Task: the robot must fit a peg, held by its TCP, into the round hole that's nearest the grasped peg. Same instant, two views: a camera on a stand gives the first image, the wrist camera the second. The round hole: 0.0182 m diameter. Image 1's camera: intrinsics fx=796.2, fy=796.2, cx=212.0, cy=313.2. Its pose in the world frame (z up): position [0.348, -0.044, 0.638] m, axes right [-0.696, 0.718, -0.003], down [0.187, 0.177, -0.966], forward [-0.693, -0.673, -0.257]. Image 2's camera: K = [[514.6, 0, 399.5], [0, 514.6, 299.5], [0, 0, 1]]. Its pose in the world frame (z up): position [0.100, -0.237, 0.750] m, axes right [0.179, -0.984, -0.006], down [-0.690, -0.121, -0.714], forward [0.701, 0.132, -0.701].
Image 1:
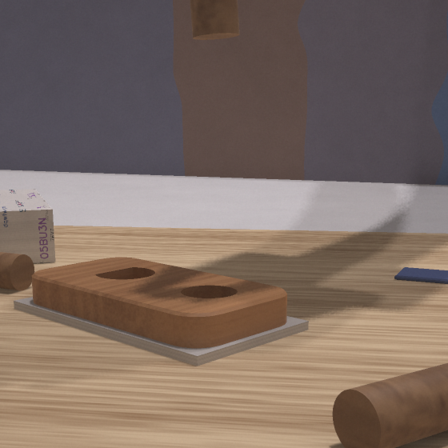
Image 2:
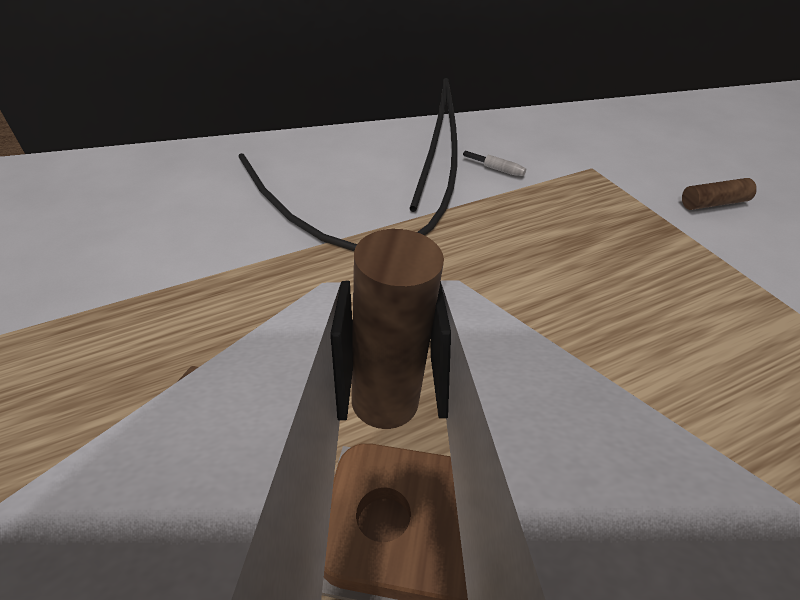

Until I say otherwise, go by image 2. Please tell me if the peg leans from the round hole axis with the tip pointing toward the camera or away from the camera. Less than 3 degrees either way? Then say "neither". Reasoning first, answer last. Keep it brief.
Tip at (385, 399)
30 mm back along its center line: (394, 298)
If it were straight, that would be at (380, 299)
The difference has a component of 0.1 px toward the camera
At about 4.04 px/mm, that's 0.1 / 4.04 = 0.0 mm
Its rear end leans asin(0.0 / 30) = 0° that way
Answer: neither
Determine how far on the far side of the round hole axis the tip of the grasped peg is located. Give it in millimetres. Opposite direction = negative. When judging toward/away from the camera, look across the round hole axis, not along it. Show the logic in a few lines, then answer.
Image 2: tip at (385, 399), round hole at (383, 513)
Image 1: tip at (216, 36), round hole at (209, 291)
Let g be the gap along the axis, d the offset away from image 2's camera, and s the offset to the right in image 2
s ≈ 2.1 mm
In image 2 it looks 22.5 mm out along the axis: 0.39 g + 0.92 d - 0.01 s = 22.5
In image 1 it looks 78.1 mm out along the axis: 0.97 g - 0.2 d + 0.11 s = 78.1
Solving: g = 78.5 mm, d = -8.8 mm
Answer: -8.8
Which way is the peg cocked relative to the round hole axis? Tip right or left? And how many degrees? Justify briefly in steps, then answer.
Tip at (385, 399)
30 mm back along its center line: (394, 298)
If it were straight, that would be at (380, 299)
The difference has a component of 14.4 px right
At about 5.77 px/mm, that's 14.4 / 5.77 = 2.5 mm
Its rear end leans asin(2.5 / 30) = 5° that way, so its tip points left
Answer: left, 5 degrees
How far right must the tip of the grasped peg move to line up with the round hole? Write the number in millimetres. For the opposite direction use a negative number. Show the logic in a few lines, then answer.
Tip at (385, 399), round hole at (383, 513)
Gap along the axis ≈ 78.2 mm
Pushed straight in, it lands at (391, 540)
Its miss has a component of 6.5 px right
Scale that way ≈ 3.07 px/mm
Offset = 6.5 / 3.07 = 2.1 mm
Answer: -2.1
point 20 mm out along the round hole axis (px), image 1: (208, 229)
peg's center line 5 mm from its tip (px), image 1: (214, 19)
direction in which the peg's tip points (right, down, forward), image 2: [-0.08, 0.72, 0.69]
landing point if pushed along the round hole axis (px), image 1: (216, 285)
